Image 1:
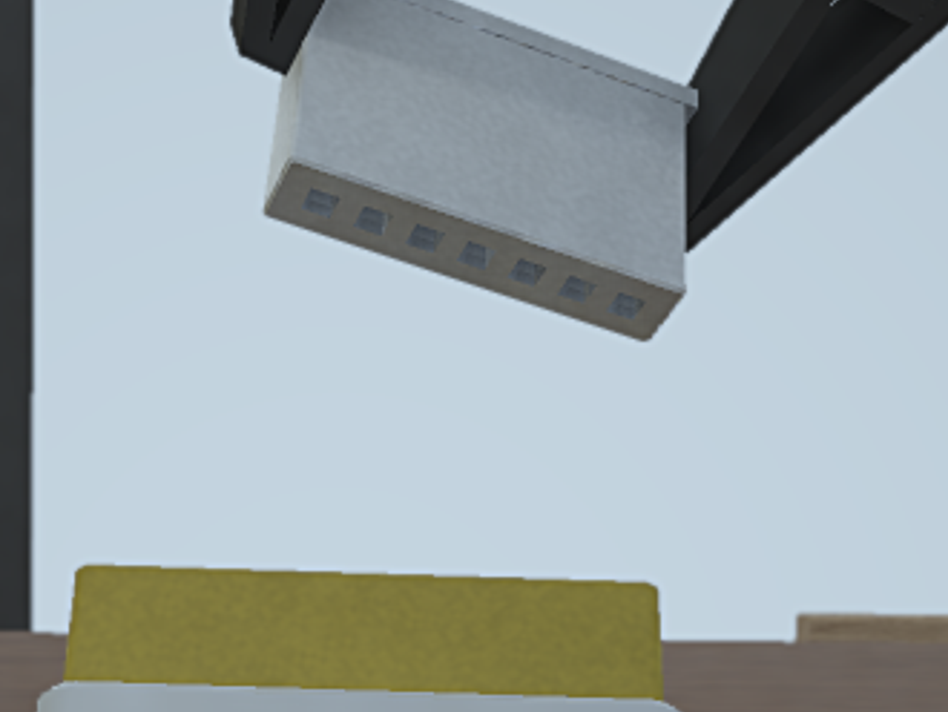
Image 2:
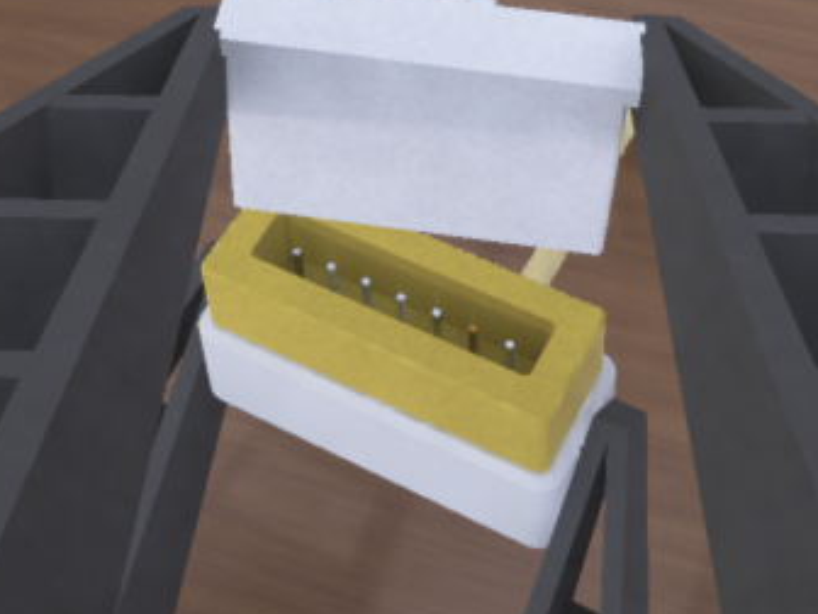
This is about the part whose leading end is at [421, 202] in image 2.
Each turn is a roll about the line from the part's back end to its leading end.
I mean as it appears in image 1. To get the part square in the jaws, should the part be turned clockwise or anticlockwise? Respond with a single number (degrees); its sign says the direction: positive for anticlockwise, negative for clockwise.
-7

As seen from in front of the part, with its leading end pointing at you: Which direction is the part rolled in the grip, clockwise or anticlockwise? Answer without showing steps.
Anticlockwise

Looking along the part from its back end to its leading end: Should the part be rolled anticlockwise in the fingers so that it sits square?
Yes

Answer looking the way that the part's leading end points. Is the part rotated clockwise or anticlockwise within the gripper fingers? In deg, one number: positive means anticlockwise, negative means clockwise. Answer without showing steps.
-7
